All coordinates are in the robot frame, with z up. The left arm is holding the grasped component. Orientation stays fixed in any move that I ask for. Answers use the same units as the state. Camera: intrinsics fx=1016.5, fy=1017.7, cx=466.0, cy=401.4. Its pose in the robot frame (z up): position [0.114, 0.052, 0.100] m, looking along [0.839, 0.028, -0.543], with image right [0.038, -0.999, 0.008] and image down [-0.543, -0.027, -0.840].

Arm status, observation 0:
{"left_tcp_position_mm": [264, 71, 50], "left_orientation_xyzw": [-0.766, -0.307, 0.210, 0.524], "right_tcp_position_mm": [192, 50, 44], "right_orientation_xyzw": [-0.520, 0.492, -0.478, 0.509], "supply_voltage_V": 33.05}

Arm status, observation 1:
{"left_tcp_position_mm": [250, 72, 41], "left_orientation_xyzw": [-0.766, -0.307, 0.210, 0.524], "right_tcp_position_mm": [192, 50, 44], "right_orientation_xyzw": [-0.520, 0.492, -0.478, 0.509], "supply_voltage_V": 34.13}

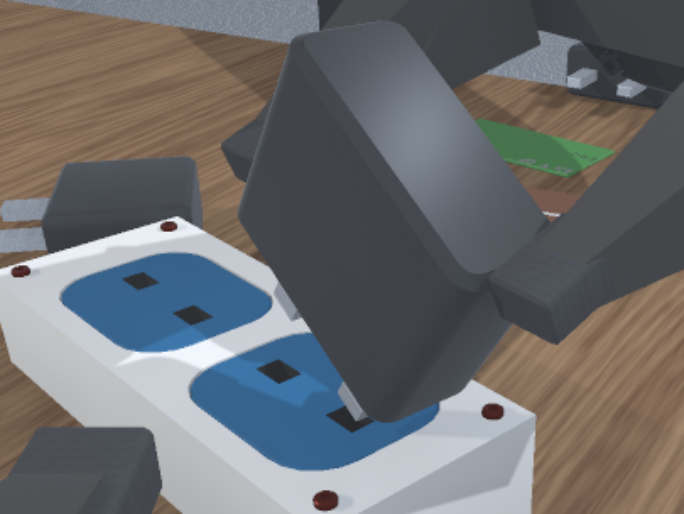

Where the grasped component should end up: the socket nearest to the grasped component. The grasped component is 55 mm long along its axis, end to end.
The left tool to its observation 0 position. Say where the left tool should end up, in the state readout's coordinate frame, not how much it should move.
[264, 71, 50]

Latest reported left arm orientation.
[-0.766, -0.307, 0.210, 0.524]
